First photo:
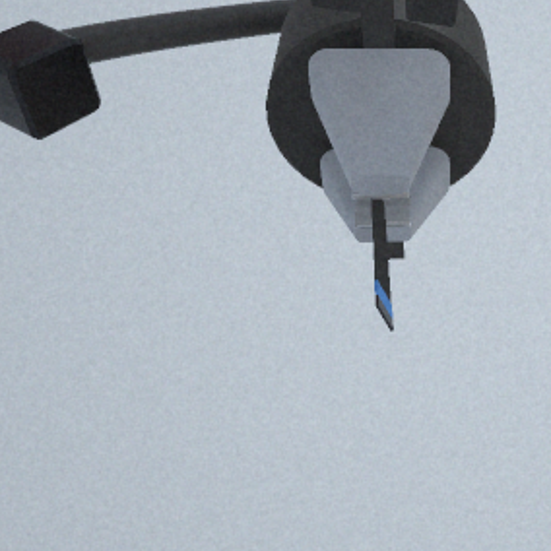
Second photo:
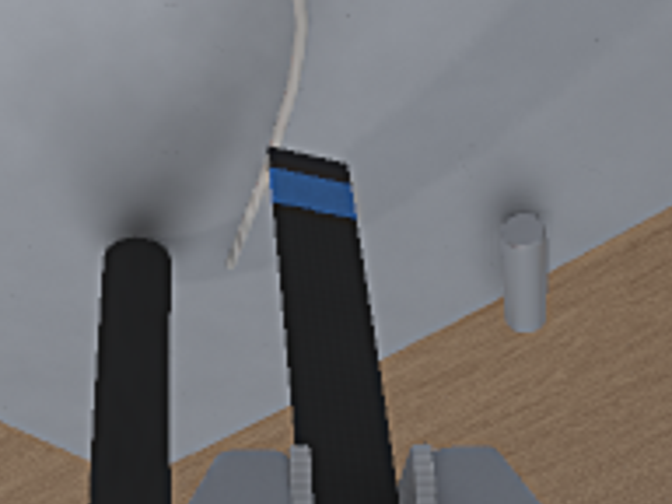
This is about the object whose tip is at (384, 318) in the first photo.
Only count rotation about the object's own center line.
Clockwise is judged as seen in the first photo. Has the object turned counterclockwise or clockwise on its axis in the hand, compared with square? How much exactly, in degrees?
counterclockwise, 18.8°
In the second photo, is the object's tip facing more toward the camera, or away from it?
away
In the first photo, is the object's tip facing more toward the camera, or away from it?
toward
